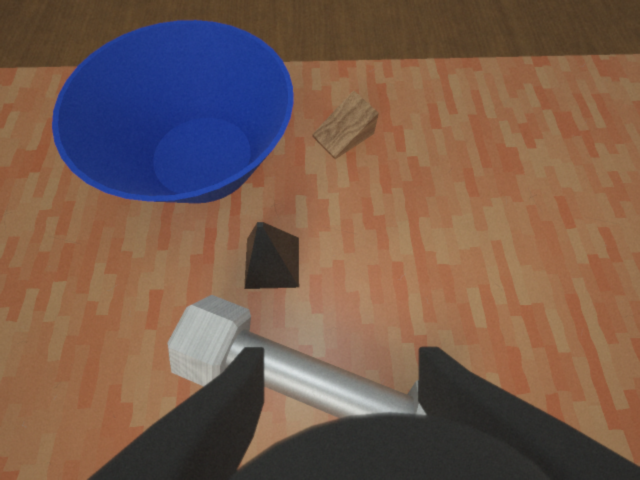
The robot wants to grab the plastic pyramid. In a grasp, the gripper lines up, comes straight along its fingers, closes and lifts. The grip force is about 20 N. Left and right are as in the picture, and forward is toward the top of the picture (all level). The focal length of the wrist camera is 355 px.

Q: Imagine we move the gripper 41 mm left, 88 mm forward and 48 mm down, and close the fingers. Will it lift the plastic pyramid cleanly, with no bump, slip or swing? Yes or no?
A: Yes

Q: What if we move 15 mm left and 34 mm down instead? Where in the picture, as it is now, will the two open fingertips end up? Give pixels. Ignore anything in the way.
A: (241, 379) and (367, 379)

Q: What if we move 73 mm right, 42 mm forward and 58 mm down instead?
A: (407, 304) and (507, 304)

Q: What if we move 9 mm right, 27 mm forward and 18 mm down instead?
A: (293, 314) and (420, 314)

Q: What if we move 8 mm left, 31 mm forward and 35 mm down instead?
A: (262, 313) and (378, 313)
